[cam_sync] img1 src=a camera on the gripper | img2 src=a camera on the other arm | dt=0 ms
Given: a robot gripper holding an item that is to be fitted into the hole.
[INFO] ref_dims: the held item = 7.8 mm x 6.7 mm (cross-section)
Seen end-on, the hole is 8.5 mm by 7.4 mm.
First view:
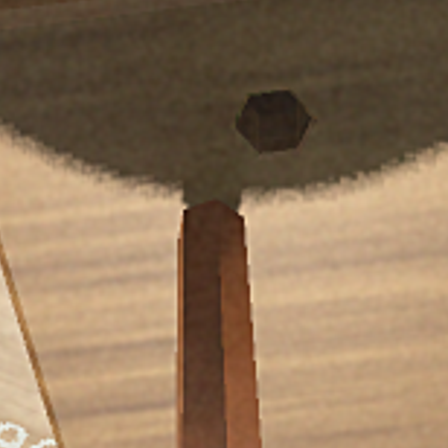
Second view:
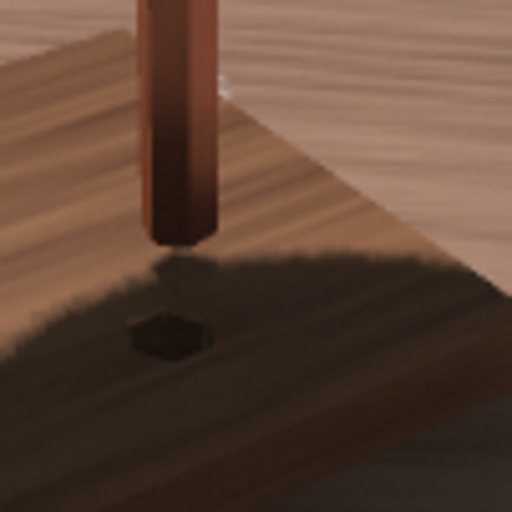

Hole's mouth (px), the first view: [273, 124]
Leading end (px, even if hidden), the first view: [211, 225]
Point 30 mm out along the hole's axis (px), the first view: [275, 291]
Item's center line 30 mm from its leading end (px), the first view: [216, 412]
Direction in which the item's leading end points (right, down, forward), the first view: [-0.09, -0.50, 0.86]
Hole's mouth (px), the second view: [169, 333]
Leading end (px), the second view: [179, 231]
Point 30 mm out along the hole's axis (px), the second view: [180, 65]
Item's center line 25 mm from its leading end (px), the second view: [176, 15]
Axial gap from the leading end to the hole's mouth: 3.7 mm
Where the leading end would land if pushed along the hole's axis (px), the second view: [177, 261]
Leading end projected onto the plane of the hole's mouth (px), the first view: [212, 207]
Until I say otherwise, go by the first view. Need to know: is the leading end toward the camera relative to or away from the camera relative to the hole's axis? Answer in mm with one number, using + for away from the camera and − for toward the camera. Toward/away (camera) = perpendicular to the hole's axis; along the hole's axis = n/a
11.0
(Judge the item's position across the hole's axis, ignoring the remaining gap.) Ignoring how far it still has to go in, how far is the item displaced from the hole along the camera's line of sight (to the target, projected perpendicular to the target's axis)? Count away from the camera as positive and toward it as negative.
+11.0 mm
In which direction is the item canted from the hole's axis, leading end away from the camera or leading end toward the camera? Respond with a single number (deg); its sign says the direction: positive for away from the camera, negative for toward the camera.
0
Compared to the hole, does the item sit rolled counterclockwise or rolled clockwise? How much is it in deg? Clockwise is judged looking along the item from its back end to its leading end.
Counterclockwise, 11°
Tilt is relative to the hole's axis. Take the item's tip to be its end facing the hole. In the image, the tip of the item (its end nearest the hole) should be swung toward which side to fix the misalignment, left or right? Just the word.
right
